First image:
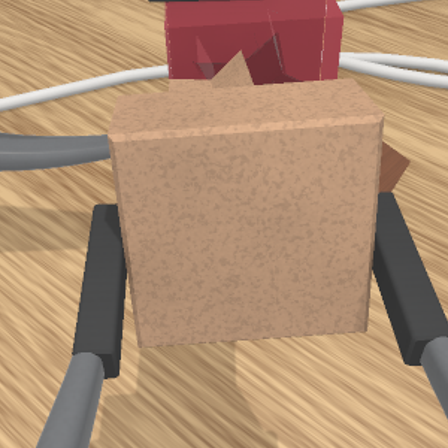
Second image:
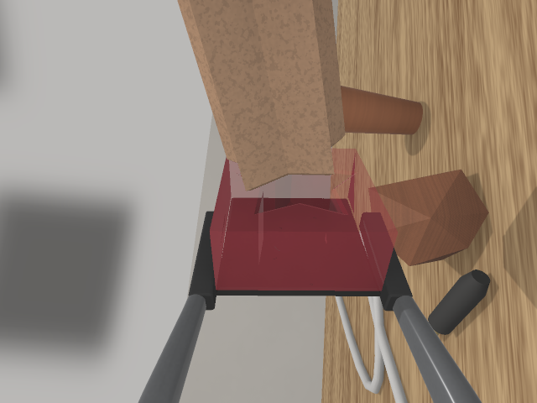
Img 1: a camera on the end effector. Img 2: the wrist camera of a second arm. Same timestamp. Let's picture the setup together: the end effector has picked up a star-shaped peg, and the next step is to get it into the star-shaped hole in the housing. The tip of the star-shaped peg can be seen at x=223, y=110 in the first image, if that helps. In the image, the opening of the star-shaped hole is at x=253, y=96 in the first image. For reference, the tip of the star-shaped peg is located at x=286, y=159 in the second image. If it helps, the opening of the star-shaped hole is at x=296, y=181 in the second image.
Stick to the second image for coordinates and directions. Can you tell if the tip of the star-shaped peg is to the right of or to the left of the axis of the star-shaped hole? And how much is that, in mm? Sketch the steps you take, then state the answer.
Tip at x=286, y=159, star-shaped hole at x=296, y=181
Gap along the axis ≈ 13.0 mm
Pushed straight in, it lands at x=285, y=198
Its miss has a component of 10.8 px to the left
Scale that way ≈ 3.27 px/mm
Offset = 10.8 / 3.27 = 3.3 mm
Final answer: left, 3.3 mm

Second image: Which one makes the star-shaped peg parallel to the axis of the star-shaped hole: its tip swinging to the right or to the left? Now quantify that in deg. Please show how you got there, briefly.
Tip at x=286, y=159
30 mm back along its center line: x=262, y=42
If it were straight, that would be at x=292, y=38
The difference has a component of 29.6 px to the left
At about 4.42 px/mm, that's 29.6 / 4.42 = 6.7 mm
Its tail end leans asin(6.7 / 30) = 13° that way, so its tip points to the right
Final answer: left, 13°

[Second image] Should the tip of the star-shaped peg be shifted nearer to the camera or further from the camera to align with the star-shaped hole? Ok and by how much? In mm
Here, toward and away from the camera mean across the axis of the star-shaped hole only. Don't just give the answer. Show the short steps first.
The second image: tip at x=286, y=159, star-shaped hole at x=296, y=181
The first image: tip at x=223, y=110, star-shaped hole at x=253, y=96
Let g be the gap along the axis, d the offset away from the second image's camera, and s the offset to the right in the second image
s ≈ -3.3 mm
In the second image it looks 6.0 mm out along the axis: 0.86 g + 0.5 d + 0.01 s = 6.0
In the first image it looks -9.1 mm across the axis (right is positive): 0.97 d - 0.26 s = -9.1
Solving: g = 13.0 mm, d = -10.3 mm
Final answer: further, 10.3 mm

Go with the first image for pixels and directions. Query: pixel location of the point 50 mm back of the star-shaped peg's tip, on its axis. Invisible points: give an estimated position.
x=238, y=188

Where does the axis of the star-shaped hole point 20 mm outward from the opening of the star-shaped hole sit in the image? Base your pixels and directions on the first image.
x=260, y=133

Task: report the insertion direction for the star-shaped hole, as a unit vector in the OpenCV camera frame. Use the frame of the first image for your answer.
[-0.03, -0.65, 0.76]

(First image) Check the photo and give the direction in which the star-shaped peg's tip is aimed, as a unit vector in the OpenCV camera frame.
[-0.02, -0.46, 0.89]

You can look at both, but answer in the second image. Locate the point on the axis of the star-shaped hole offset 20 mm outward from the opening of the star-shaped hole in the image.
x=300, y=121

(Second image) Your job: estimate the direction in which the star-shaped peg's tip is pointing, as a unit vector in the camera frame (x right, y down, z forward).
[0.21, 0.82, 0.53]

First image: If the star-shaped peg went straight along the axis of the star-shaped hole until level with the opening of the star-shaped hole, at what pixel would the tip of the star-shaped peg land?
x=220, y=86
